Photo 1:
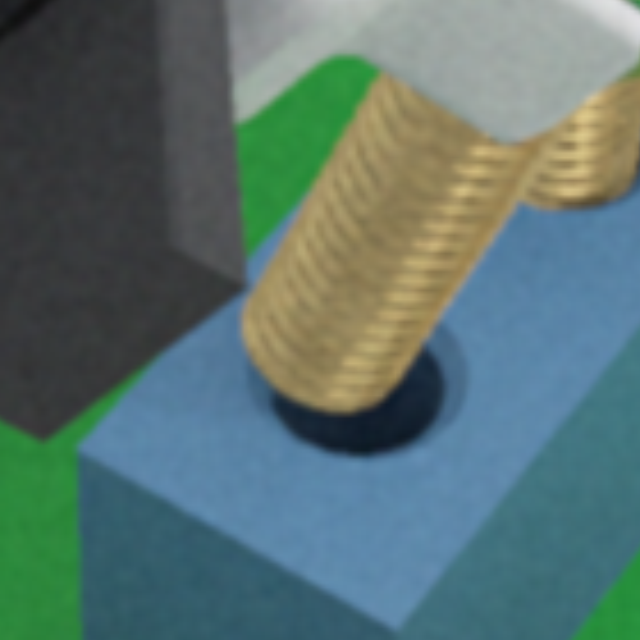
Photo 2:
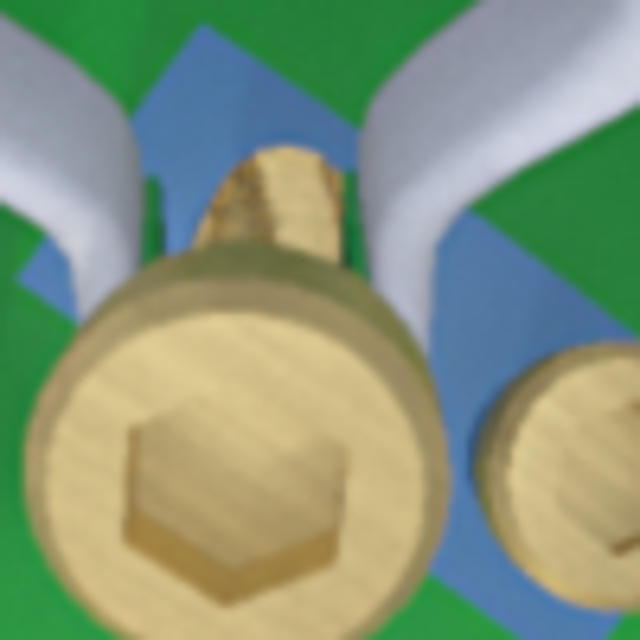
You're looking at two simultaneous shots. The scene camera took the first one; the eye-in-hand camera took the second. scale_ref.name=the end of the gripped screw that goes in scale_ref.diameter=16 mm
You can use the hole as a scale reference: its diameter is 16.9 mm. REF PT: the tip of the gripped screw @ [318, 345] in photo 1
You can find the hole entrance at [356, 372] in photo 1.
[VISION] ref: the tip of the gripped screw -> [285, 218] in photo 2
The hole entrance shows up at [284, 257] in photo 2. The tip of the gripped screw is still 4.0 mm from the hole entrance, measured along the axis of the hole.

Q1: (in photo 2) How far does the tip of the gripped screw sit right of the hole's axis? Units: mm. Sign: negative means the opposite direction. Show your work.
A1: Tip at [285, 218], hole at [284, 257]
Gap along the axis ≈ 4.0 mm
Pushed straight in, it lands at [284, 222]
Its miss has a component of 0.0 px left
Scale that way ≈ 9.23 px/mm
Offset = 0.0 / 9.23 = 0.0 mm
Final answer: 0.0
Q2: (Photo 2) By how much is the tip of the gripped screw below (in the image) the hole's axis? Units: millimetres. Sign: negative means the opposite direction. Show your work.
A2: Tip at [285, 218], hole at [284, 257]
Gap along the axis ≈ 4.0 mm
Pushed straight in, it lands at [284, 222]
Its miss has a component of 34.3 px up in the image
Scale that way ≈ 9.06 px/mm
Offset = 34.3 / 9.06 = 3.8 mm
Final answer: -3.8
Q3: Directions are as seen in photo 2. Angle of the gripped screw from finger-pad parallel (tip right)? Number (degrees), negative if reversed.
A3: 3
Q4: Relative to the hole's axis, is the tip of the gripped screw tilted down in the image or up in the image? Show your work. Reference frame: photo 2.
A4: Tip at [285, 218]
50 mm back along its center line: [259, 356]
If it were straight, that would be at [293, 145]
The difference has a component of 208.4 px down in the image
At about 13.53 px/mm, that's 208.4 / 13.53 = 15.4 mm
Its tail end leans asin(15.4 / 50) = 18° that way, so its tip points up in the image
Final answer: Up
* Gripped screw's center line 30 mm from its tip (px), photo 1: [444, 145]
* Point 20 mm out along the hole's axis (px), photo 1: [370, 231]
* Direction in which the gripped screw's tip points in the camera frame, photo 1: [-0.26, 0.53, 0.81]
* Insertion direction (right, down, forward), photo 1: [0.04, 0.60, 0.80]
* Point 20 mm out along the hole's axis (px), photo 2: [287, 240]
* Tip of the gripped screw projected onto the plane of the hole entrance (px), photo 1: [316, 372]
